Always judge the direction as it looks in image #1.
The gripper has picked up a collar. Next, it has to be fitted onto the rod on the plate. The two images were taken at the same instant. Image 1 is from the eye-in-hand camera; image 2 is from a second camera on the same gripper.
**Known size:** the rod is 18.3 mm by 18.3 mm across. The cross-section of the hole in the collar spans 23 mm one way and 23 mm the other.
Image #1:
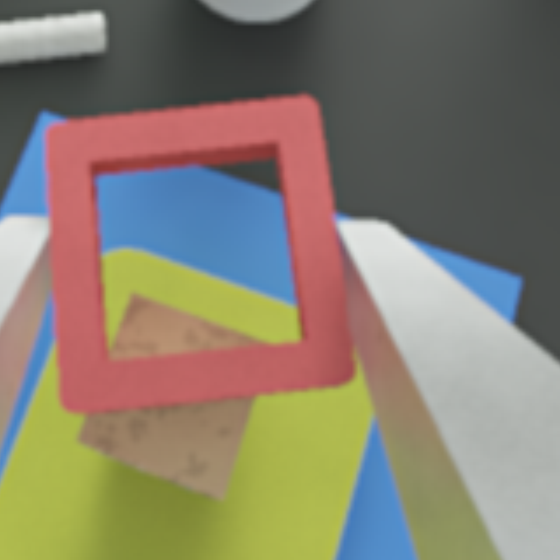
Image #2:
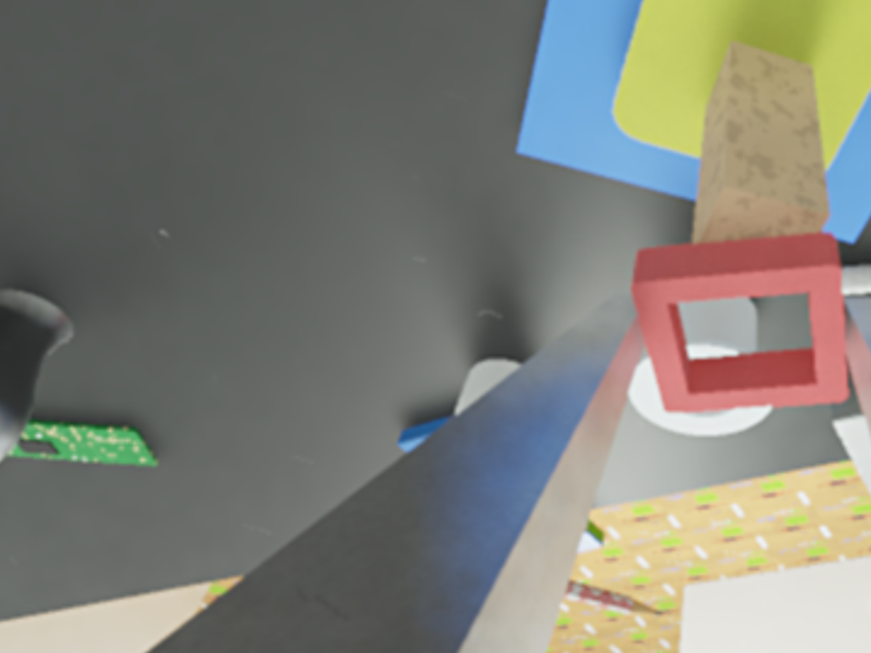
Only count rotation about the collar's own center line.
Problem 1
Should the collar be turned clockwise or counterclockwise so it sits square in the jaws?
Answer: Clockwise
